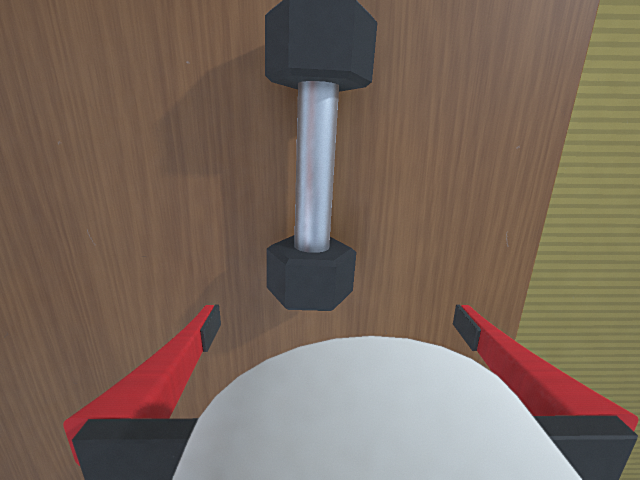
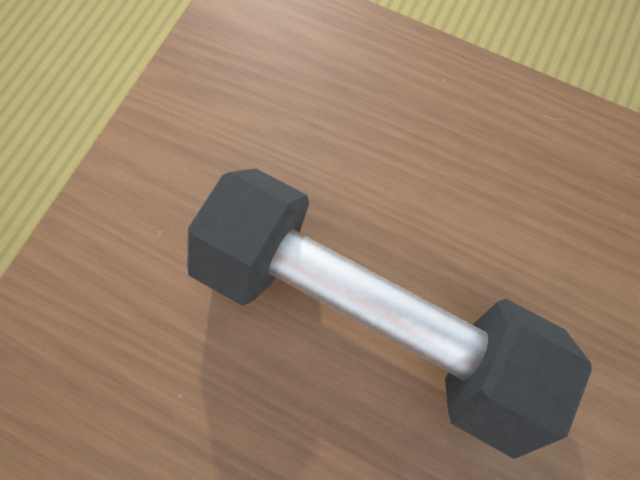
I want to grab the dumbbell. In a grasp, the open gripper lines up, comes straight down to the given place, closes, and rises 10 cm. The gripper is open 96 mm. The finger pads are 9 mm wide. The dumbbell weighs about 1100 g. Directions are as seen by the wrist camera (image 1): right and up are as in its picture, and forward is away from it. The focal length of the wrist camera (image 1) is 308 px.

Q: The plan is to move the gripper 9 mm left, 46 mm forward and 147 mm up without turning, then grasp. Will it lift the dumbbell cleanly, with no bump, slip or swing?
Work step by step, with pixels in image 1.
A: Open fingertips: [231, 31] and [402, 34]
Their height above the table: 25 mm
Way in: clear.
The fingers overlap it by 29 mm from their tips.
Width at the pads: 62 mm
Once gripped, the pads press on it head-on.
Weight: about 1100 g
Center of mass: [314, 172], 76 mm horizontally from the middle of where it's gripped
That's more twist than the pads can resist.
Answer: No

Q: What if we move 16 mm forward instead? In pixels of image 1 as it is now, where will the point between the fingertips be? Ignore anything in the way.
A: [335, 306]

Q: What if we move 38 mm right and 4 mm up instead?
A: [431, 305]
